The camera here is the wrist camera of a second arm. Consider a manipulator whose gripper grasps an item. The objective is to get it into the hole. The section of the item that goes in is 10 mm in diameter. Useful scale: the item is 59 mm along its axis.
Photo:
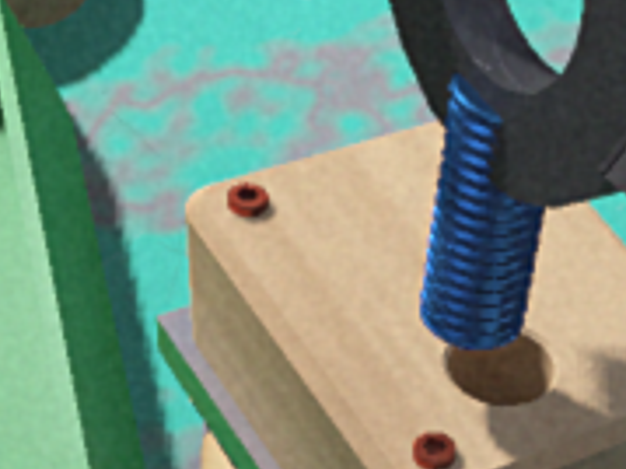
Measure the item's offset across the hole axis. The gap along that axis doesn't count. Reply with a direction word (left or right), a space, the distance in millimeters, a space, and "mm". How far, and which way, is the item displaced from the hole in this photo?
left 3.3 mm

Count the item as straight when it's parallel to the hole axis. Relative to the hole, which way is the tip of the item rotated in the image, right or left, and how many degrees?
Left, 3 degrees

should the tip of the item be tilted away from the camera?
yes

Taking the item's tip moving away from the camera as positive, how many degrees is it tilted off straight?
-6°

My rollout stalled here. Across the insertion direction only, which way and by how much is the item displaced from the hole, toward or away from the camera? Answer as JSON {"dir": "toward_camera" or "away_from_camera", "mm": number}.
{"dir": "toward_camera", "mm": 1.6}

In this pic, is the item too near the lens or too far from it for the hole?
Too near

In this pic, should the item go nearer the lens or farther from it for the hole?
Farther
